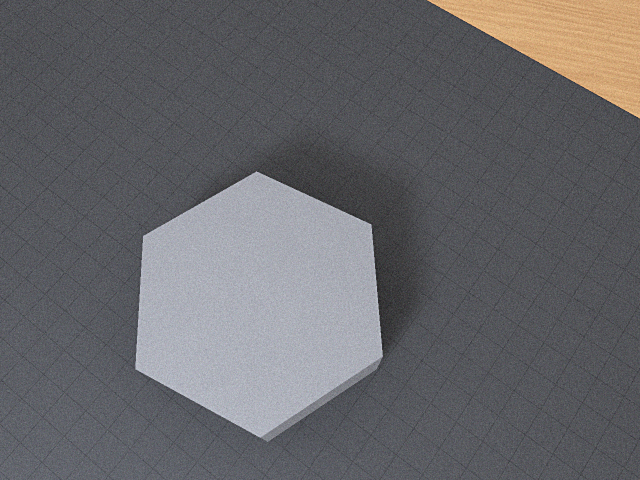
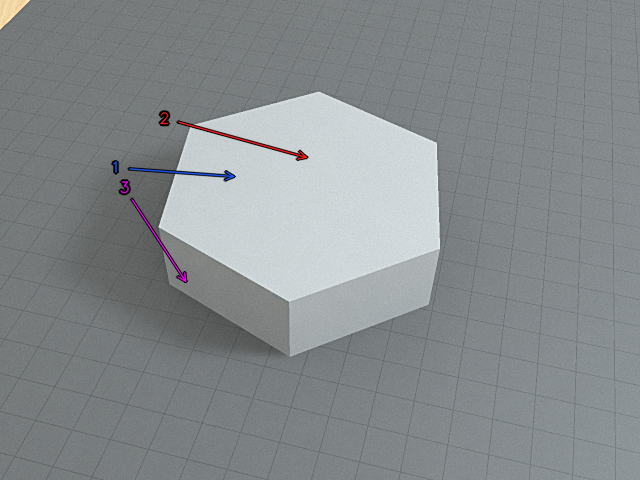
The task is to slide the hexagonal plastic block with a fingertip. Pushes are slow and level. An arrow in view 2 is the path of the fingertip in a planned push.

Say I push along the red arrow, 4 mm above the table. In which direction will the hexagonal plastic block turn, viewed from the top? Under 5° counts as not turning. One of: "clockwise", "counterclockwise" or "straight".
clockwise
